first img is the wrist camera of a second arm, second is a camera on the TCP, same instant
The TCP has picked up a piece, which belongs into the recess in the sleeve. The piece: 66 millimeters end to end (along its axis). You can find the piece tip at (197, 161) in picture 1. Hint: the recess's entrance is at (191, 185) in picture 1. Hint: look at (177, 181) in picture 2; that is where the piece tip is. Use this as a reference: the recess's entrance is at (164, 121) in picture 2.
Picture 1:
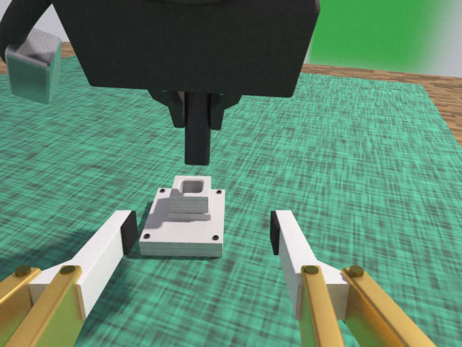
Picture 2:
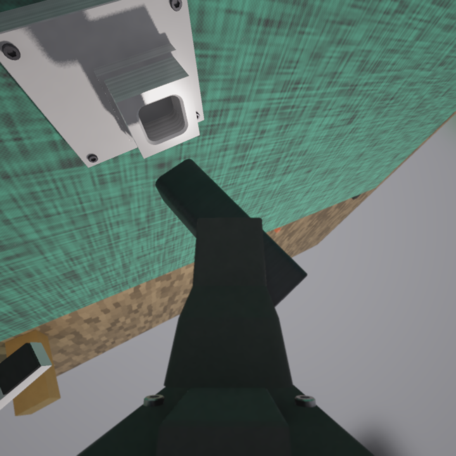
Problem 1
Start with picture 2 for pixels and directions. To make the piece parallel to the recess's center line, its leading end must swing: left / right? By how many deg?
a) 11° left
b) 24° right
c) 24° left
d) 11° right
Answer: d

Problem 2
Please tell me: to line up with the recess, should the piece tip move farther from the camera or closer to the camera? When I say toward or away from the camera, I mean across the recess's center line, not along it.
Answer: closer

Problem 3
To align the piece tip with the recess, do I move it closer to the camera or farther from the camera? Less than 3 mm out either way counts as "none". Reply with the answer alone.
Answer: closer

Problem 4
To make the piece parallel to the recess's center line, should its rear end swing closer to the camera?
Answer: yes

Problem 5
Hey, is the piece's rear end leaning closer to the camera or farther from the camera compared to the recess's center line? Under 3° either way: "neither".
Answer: farther

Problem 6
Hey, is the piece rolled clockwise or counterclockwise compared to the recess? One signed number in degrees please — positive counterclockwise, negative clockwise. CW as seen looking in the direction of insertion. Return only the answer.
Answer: 1
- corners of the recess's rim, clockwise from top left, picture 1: (181, 179), (203, 179), (201, 192), (178, 191)
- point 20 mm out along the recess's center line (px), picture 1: (190, 165)
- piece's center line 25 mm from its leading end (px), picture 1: (198, 131)
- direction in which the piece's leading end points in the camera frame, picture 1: [-0.06, 0.94, 0.35]
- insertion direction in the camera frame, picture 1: [-0.02, 0.85, 0.52]
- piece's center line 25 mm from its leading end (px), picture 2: (213, 219)
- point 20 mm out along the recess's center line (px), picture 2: (182, 148)
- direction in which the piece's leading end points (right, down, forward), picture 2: [-0.66, -0.68, 0.31]
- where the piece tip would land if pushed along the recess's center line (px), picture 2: (152, 140)
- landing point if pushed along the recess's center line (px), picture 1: (198, 191)

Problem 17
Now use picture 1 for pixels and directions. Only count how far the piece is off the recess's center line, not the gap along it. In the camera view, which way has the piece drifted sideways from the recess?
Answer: To the right

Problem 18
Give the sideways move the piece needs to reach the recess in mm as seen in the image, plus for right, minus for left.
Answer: -6.2 mm
